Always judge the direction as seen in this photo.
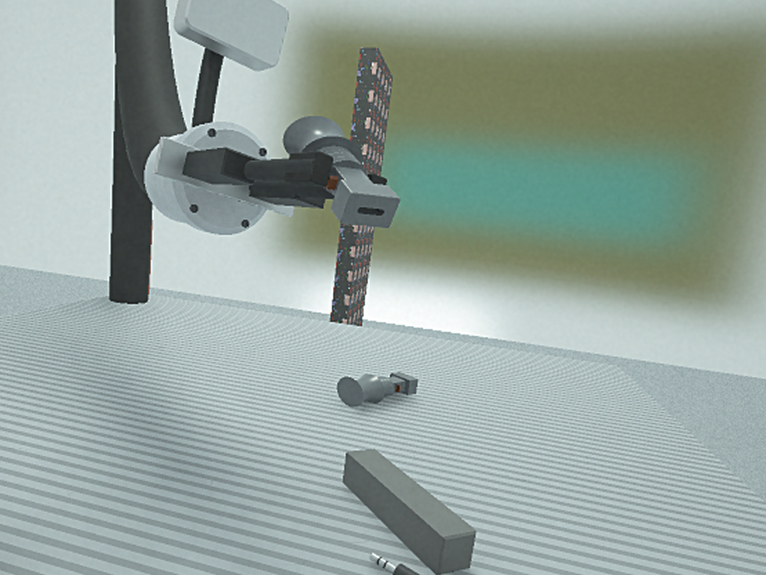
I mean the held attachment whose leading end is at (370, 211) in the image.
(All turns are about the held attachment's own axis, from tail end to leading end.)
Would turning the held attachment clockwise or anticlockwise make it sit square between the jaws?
Clockwise
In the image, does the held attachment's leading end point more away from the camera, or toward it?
Toward
